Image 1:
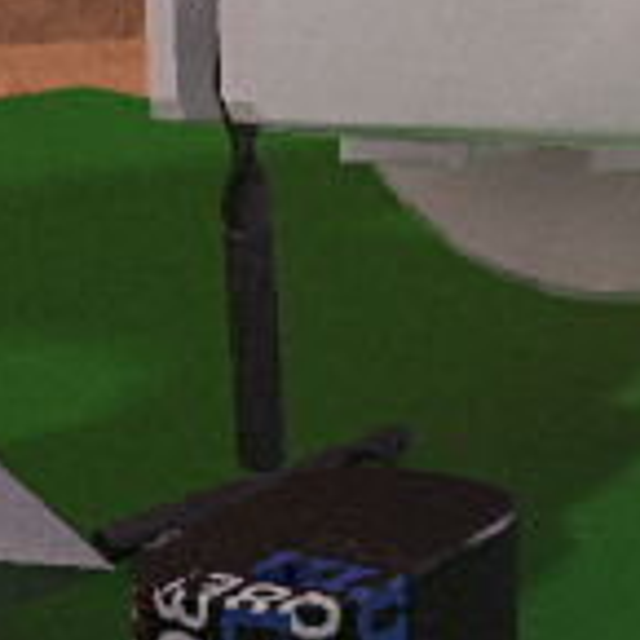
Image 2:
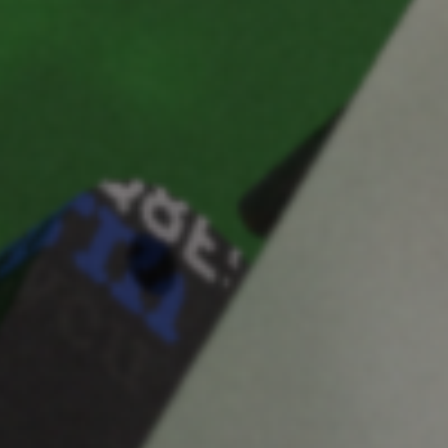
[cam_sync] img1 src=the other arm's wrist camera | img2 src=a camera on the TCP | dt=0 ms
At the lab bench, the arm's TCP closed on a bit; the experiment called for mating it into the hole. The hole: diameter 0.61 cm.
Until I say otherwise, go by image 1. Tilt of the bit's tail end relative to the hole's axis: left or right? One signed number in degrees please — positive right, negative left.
-1.0

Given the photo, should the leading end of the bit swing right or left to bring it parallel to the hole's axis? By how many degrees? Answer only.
left, 1.0 degrees

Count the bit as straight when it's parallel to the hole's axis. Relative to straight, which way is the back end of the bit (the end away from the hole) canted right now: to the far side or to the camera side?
Camera side

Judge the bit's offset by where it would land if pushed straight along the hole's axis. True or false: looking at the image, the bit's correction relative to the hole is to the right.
True

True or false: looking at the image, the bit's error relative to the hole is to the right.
False

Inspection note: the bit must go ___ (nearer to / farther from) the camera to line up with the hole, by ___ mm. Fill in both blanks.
Nearer to, 1 mm
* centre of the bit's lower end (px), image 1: [262, 463]
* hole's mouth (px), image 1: [286, 575]
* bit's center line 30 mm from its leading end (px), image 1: [244, 170]
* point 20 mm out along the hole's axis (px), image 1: [279, 379]
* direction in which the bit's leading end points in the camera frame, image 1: [0.03, 0.91, 0.40]
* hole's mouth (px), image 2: [152, 263]
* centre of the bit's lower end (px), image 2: [254, 219]
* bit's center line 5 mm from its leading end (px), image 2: [291, 186]
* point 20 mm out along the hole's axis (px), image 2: [303, 159]
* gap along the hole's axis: 11 mm
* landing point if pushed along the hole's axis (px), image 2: [170, 276]
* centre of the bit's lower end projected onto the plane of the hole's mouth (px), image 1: [266, 572]
